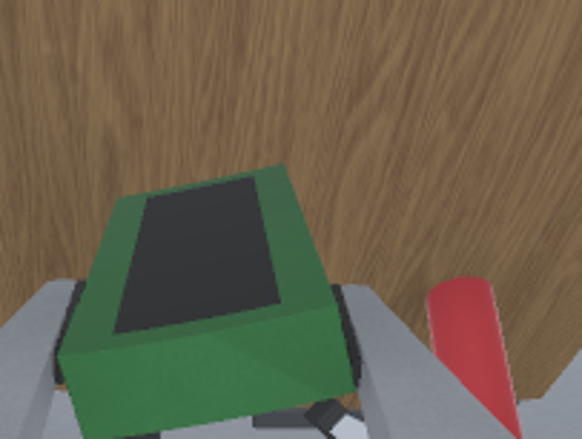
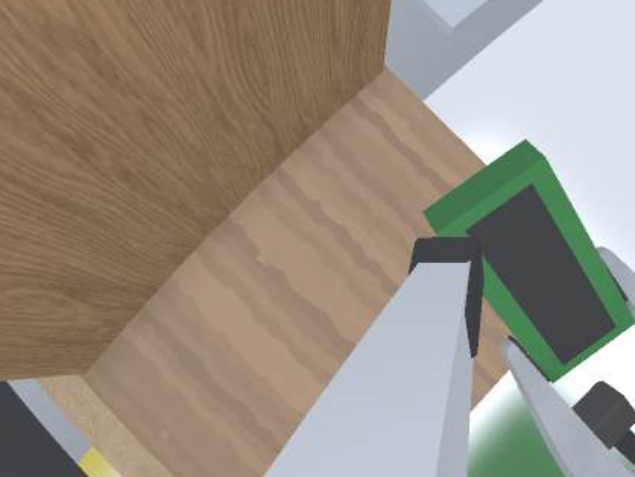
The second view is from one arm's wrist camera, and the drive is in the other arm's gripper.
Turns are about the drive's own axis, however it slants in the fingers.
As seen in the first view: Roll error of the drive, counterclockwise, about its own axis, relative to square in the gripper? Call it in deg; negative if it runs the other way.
13
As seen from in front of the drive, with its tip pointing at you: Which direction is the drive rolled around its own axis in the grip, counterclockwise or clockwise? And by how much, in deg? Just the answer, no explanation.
clockwise, 13 deg
